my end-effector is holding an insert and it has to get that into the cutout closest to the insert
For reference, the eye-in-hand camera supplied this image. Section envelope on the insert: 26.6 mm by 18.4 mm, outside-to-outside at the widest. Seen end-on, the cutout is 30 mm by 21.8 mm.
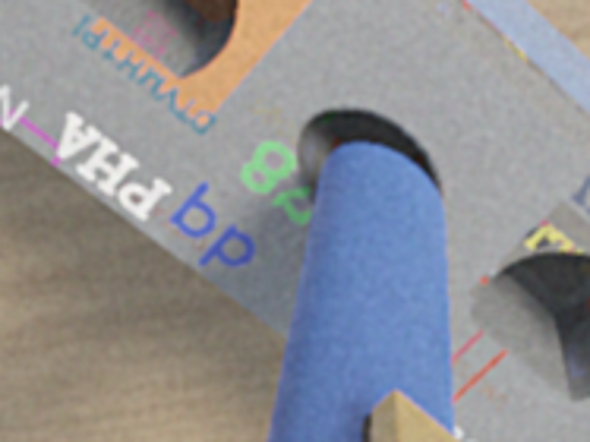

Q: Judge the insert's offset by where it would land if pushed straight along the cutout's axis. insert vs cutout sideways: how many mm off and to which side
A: 3.5 mm, right
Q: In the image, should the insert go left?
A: Yes
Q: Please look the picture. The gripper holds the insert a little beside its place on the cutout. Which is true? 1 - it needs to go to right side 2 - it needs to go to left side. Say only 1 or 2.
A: 2
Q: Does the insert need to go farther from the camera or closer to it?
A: Closer to the camera, by 2.2 mm.
